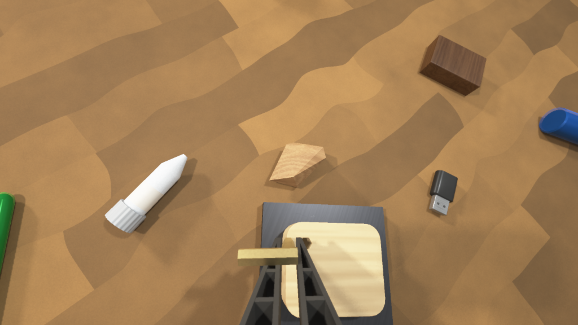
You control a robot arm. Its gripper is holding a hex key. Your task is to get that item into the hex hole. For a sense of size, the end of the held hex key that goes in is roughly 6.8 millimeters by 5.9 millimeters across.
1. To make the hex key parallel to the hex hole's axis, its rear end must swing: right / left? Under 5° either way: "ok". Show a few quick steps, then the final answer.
Leading end at (288, 242)
50 mm back along its center line: (288, 254)
If it were straight, that would be at (308, 244)
The difference has a component of 19.5 px left
At about 2.48 px/mm, that's 19.5 / 2.48 = 7.9 mm
Its rear end leans asin(7.9 / 50) = 9° that way, so its leading end points right
Answer: Right
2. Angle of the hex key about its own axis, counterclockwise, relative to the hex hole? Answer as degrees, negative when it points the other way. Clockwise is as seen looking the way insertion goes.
+3
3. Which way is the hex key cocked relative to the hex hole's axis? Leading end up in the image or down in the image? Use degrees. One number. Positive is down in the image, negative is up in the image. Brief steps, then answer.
Leading end at (288, 242)
50 mm back along its center line: (288, 254)
If it were straight, that would be at (308, 244)
The difference has a component of 9.9 px down in the image
At about 2.67 px/mm, that's 9.9 / 2.67 = 3.7 mm
Its rear end leans asin(3.7 / 50) = 4° that way, so its leading end points up in the image
Answer: -4
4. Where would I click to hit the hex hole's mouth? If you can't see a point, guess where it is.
(305, 243)
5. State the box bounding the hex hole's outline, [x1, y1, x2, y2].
[300, 237, 311, 249]
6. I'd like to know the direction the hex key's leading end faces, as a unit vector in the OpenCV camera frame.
[0.00, 0.21, 0.98]
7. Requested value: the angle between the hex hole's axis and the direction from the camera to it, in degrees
13°
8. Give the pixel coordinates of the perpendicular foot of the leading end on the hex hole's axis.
(306, 243)
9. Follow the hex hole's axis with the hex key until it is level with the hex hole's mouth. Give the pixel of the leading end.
(288, 242)
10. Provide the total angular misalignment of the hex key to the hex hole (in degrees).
10°
